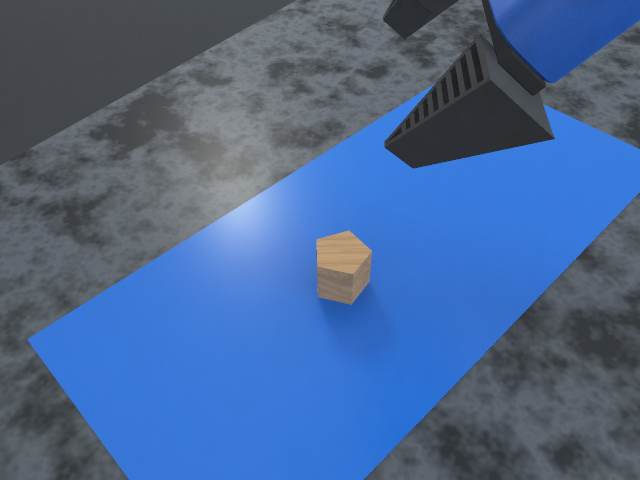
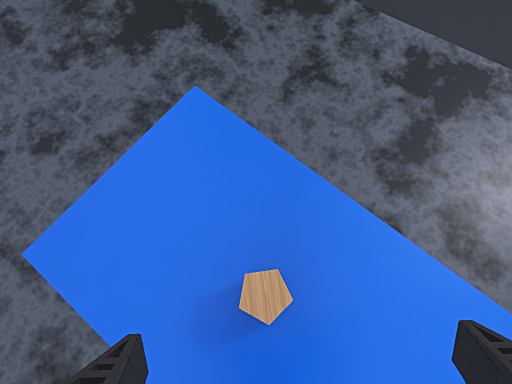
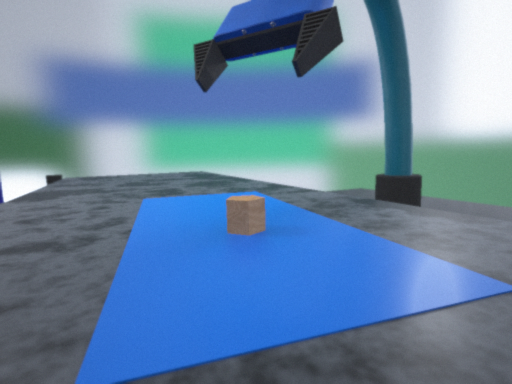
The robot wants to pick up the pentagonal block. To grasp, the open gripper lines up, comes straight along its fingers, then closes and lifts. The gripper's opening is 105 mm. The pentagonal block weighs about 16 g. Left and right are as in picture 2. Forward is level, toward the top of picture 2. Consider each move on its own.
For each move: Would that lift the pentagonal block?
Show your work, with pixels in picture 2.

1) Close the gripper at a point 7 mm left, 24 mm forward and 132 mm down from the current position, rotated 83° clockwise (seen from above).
Open fingertips: [260, 224] and [285, 376]
Their height above the table: 12 mm
Way in: clear.
The fingers overlap it by 29 mm from their tips.
Width at the pads: 34 mm
Once gripped, the pads press on it head-on.
Weight: about 16 g
Center of mass: [264, 296]
The pads can hold that.
Answer: Yes

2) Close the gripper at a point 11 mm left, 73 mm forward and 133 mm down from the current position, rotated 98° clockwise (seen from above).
Open fingertips: [260, 300] and [271, 164]
Their height above the table: 12 mm
Way in: a finger hits the pentagonal block at [239, 303].
Answer: No

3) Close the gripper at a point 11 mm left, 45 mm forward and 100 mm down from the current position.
Open fingertips: [184, 262] and [347, 255]
Their height above the table: 45 mm
Way in: clear.
Between the pads: nothing. They close 13 mm to the side of it.
Answer: No

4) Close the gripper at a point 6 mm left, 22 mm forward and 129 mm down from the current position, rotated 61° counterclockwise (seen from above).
Open fingertips: [239, 373] and [305, 233]
Their height above the table: 16 mm
Way in: clear.
The fingers overlap it by 19 mm from their tips.
Width at the pads: 33 mm
Once gripped, the pads press on it about 20° from head-on.
Weight: about 16 g
Center of mass: [264, 296]
The pads can hold that.
Answer: Yes

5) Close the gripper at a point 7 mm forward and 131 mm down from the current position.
Open fingertips: [207, 324] and [359, 318]
Their height above the table: 14 mm
Way in: clear.
The fingers overlap it by 12 mm from their tips.
They only catch its edge, so the first finger pushes it aside.
Answer: No

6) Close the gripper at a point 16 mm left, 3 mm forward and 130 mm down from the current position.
Open fingertips: [184, 330] and [337, 324]
Their height above the table: 14 mm
Way in: clear.
The fingers overlap it by 7 mm from their tips.
They meet a corner or a slope.
That's too steep for friction to hold.
Answer: No

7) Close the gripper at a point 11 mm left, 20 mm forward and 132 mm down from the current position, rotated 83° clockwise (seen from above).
Open fingertips: [255, 229] and [280, 383]
Their height above the table: 13 mm
Way in: clear.
The fingers overlap it by 26 mm from their tips.
Width at the pads: 33 mm
Once gripped, the pads press on it head-on.
Weight: about 16 g
Center of mass: [264, 296]
The pads can hold that.
Answer: Yes

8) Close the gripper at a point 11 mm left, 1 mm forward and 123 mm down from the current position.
Open fingertips: [189, 334] and [346, 327]
Their height above the table: 21 mm
Way in: clear.
The fingers overlap it by 4 mm from their tips.
They only catch its edge, so the first finger pushes it aside.
Answer: No
